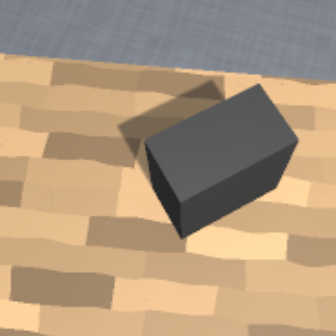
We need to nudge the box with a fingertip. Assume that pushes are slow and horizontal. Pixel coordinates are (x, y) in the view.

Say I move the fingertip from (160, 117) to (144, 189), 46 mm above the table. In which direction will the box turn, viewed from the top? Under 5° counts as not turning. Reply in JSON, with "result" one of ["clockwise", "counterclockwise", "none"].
{"result": "counterclockwise"}
